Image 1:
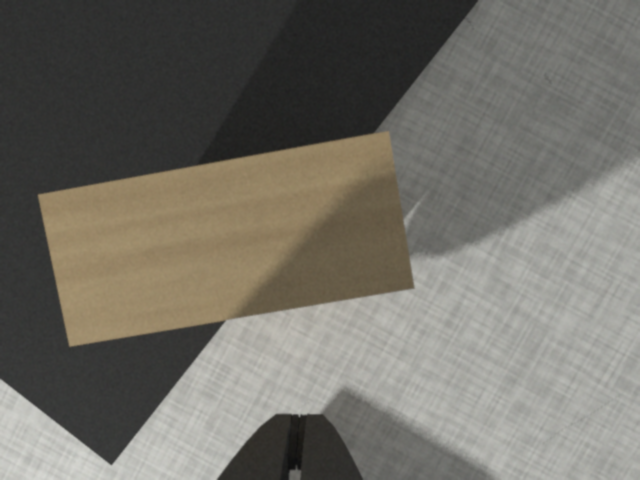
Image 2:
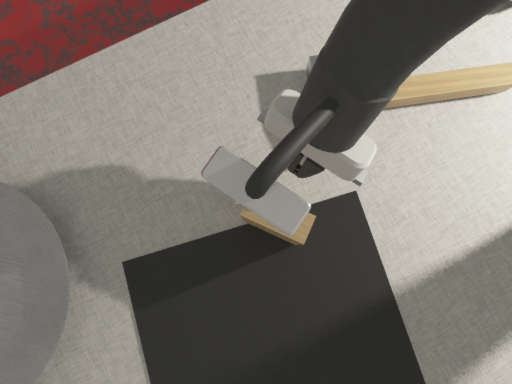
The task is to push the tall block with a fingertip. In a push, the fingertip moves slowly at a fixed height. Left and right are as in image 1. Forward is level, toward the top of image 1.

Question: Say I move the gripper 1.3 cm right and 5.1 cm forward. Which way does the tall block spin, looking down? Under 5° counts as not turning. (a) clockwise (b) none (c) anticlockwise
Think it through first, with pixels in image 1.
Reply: The push goes from [299, 419] to [345, 241].
In image 1, it goes mostly up.
The center of mass is at [257, 232]. Projected to the push's height, it's at [262, 231].
The push's line passes right of the center of mass.
Pushing up, right of the center of mass, turns it counterclockwise.
Answer: c

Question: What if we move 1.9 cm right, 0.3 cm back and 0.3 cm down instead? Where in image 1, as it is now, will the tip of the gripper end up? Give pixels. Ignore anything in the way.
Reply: [364, 426]

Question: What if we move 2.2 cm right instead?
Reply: [377, 420]

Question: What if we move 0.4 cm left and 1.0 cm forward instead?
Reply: [286, 385]
